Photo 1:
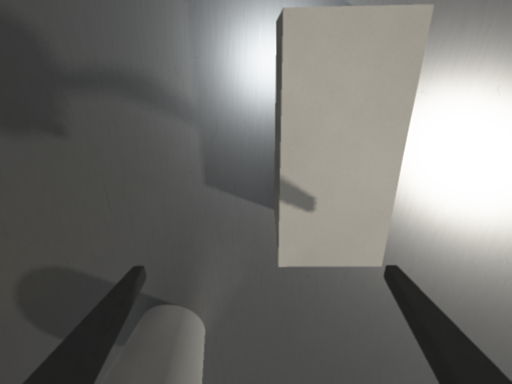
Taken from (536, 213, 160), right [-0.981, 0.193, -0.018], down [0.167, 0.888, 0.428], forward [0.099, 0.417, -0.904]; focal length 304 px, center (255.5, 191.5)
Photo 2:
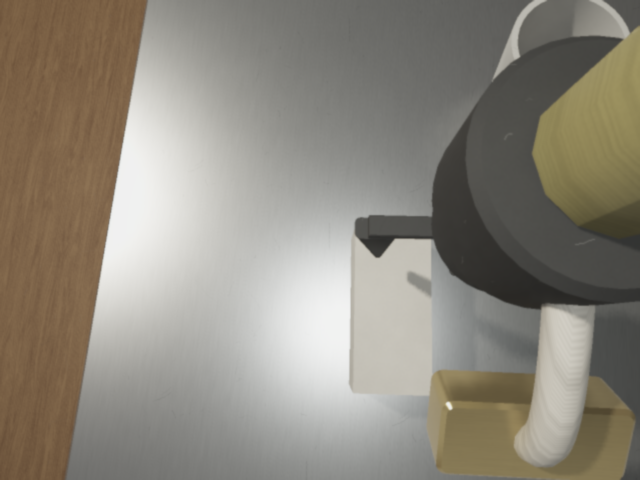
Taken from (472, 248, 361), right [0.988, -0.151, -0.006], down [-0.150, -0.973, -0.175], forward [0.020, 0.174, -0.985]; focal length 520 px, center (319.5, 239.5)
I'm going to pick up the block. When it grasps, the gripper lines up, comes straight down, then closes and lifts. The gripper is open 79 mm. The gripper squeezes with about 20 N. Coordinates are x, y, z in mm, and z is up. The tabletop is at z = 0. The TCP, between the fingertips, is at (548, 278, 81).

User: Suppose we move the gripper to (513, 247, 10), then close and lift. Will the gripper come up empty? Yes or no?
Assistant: No

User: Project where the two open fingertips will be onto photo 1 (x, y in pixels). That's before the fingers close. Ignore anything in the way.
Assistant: (241, 115) and (405, 113)

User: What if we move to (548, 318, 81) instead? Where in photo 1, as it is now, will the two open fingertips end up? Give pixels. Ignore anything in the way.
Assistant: (180, 350) and (386, 351)

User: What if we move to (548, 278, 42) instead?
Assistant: (175, 214) and (352, 213)

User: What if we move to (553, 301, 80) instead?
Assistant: (154, 320) and (371, 320)

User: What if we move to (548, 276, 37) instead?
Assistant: (177, 205) and (349, 204)
